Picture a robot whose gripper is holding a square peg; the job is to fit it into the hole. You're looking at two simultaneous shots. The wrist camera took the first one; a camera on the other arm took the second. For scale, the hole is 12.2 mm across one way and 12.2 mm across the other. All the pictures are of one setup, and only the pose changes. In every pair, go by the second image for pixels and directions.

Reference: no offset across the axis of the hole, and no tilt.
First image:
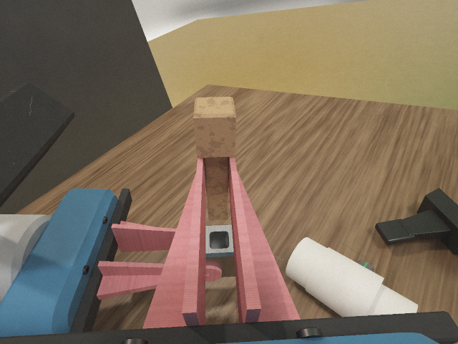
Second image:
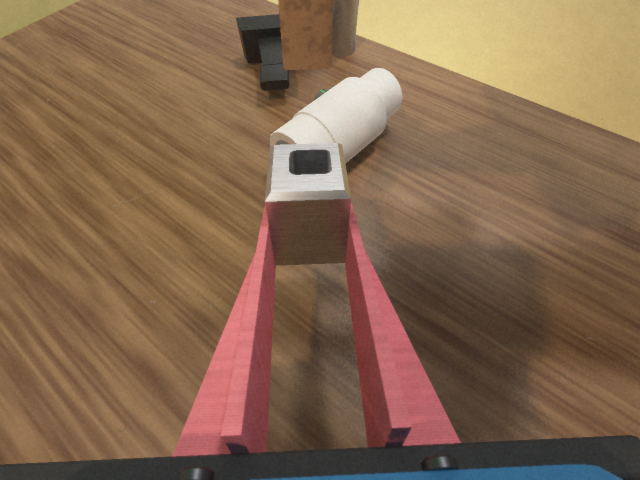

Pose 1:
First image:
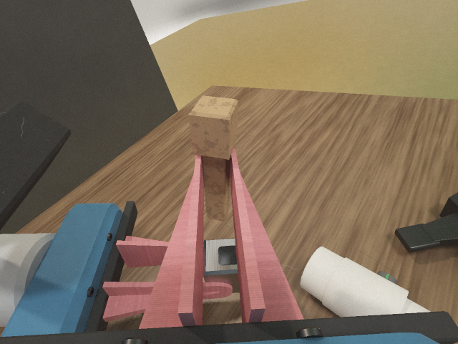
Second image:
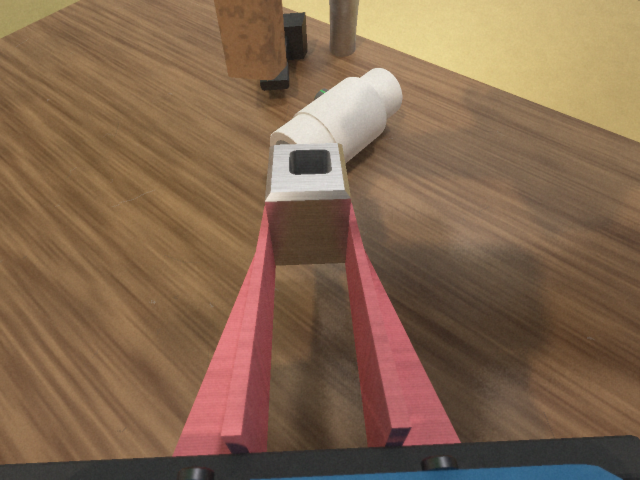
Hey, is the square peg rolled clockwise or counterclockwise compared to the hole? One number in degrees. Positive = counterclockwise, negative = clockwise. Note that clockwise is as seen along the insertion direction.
-17
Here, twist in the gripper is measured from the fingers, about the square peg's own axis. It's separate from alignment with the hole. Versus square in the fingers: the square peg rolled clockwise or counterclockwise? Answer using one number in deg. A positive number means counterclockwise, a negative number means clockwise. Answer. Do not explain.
-17
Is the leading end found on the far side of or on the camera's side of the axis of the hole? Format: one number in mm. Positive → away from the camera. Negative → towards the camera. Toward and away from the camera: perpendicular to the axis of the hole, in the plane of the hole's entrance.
-3.1
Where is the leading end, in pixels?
(258, 70)
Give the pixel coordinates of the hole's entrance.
(310, 161)

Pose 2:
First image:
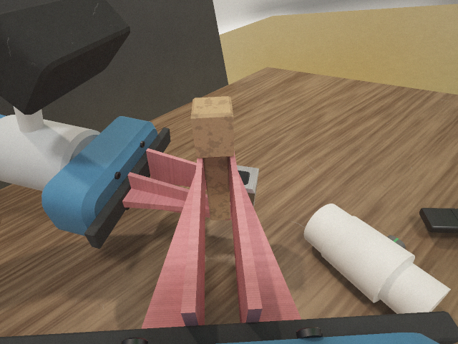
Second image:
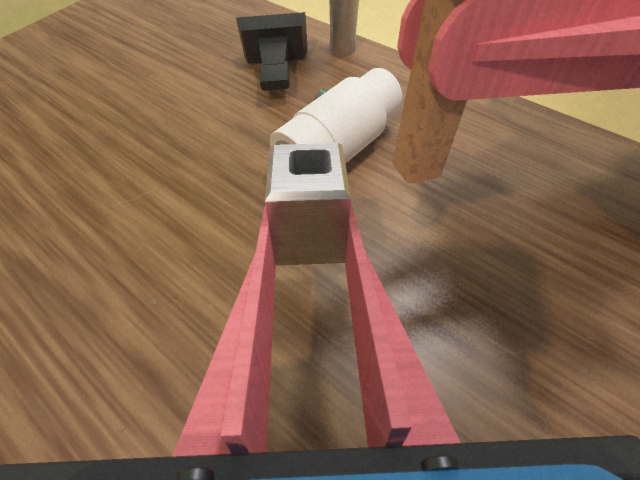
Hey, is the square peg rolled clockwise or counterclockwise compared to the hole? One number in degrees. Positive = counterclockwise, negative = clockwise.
15
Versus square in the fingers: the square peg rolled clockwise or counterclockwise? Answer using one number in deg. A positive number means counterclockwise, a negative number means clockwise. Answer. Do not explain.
0
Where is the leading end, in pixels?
(416, 168)
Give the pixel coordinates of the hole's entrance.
(310, 161)

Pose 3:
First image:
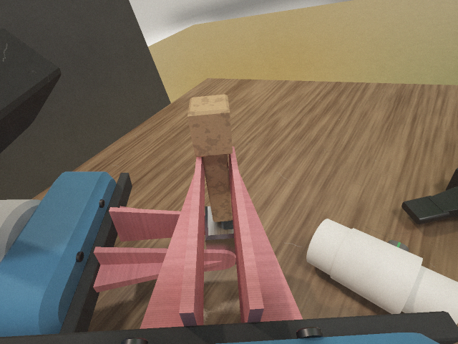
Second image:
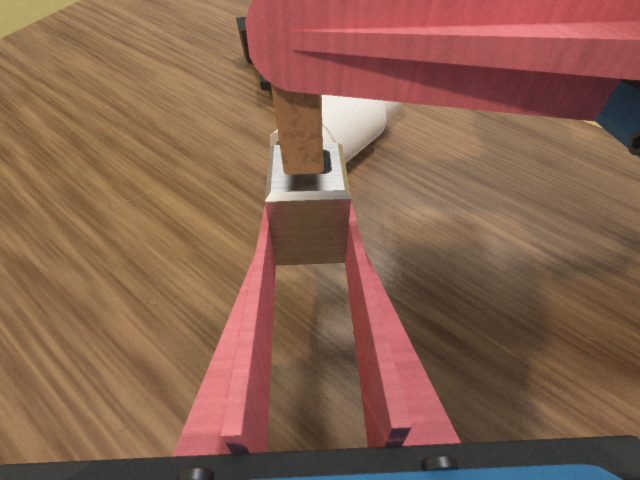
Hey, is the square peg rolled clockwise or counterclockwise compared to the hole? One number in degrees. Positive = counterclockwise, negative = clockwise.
-1
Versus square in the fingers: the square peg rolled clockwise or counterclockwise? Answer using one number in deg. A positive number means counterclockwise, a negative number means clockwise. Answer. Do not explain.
0
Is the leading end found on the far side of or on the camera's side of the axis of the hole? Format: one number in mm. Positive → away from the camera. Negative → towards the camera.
-5.0
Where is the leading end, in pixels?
(303, 161)
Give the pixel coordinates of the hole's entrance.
(310, 161)

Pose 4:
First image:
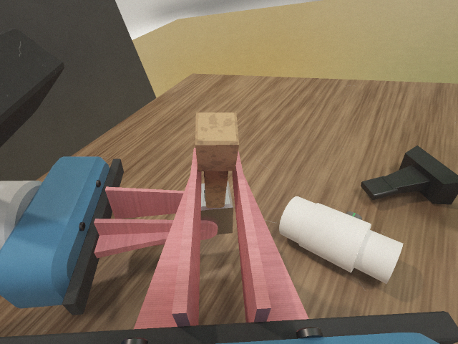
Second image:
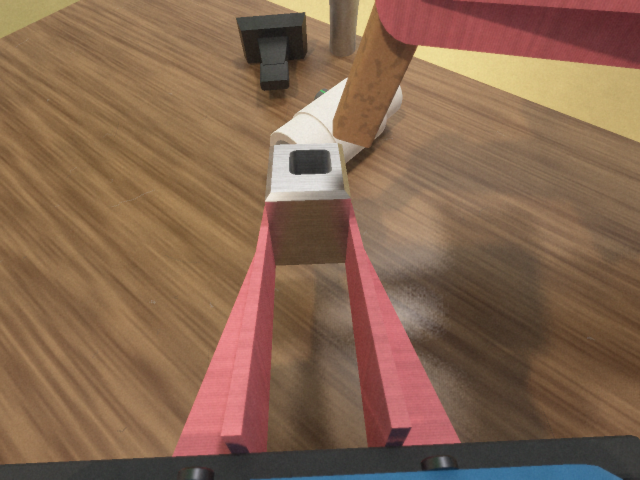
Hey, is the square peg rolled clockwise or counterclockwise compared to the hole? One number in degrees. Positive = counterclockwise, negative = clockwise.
-4
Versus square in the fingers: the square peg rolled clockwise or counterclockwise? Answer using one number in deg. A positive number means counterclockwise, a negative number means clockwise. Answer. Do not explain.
0
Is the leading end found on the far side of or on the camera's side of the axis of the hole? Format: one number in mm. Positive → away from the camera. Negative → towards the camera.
1.0
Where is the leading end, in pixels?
(351, 133)
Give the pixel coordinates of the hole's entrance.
(310, 161)
